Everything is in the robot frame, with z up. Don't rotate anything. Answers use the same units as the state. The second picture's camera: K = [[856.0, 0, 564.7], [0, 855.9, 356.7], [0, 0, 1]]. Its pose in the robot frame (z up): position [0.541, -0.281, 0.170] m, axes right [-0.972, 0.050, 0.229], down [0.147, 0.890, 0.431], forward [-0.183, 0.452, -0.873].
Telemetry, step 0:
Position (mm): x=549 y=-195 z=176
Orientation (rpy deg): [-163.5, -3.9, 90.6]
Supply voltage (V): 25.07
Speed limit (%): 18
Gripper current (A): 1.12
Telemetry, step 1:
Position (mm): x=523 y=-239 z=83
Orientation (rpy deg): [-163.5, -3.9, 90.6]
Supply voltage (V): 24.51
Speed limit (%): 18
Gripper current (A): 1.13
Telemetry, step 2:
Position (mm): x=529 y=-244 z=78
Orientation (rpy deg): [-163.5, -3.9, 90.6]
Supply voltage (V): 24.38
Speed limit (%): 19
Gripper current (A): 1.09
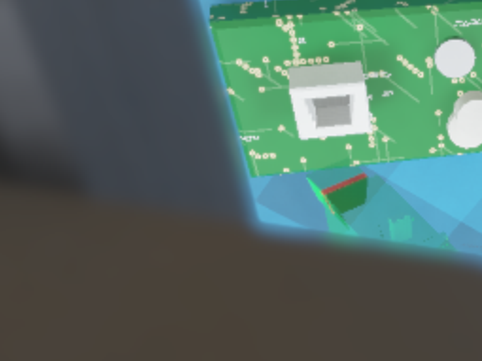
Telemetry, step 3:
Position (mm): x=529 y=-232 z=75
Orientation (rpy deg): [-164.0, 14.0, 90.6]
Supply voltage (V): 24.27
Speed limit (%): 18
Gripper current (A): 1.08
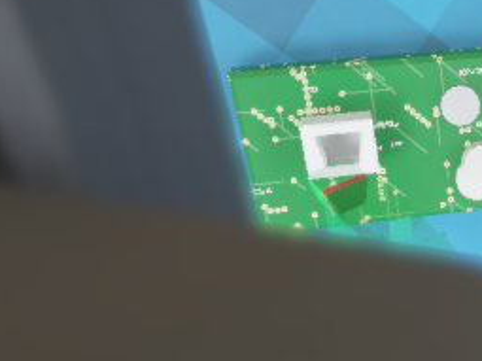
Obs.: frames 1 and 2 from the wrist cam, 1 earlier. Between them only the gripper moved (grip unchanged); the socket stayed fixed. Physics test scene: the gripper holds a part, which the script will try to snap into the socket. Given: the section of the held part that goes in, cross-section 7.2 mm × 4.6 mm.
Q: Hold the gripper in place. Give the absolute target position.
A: x=529 y=-232 z=75
